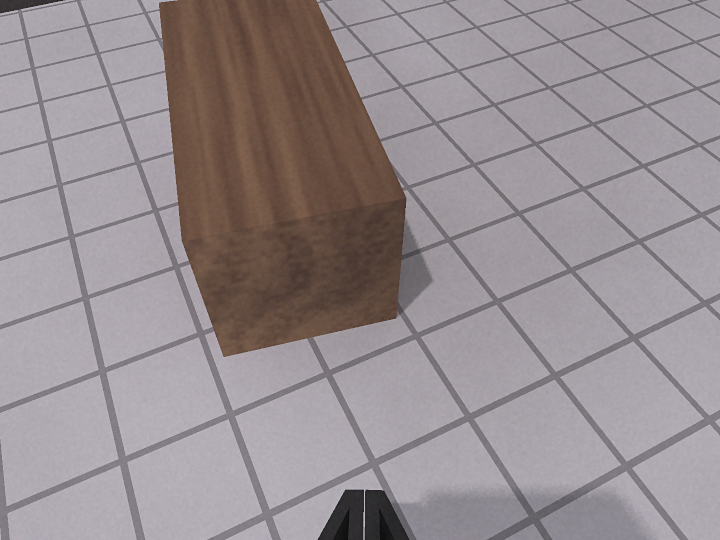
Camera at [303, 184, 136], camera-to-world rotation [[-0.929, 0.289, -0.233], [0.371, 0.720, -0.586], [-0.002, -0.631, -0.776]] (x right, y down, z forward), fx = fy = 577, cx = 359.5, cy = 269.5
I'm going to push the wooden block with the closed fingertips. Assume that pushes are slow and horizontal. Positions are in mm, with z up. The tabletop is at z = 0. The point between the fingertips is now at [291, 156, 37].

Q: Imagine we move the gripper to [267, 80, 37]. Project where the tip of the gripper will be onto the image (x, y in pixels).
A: [340, 180]

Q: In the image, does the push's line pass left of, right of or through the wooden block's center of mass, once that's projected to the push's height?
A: Right of it

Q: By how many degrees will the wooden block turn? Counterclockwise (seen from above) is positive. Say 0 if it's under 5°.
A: 7

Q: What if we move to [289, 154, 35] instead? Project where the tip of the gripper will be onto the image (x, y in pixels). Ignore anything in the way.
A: [370, 488]

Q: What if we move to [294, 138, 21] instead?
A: [316, 446]
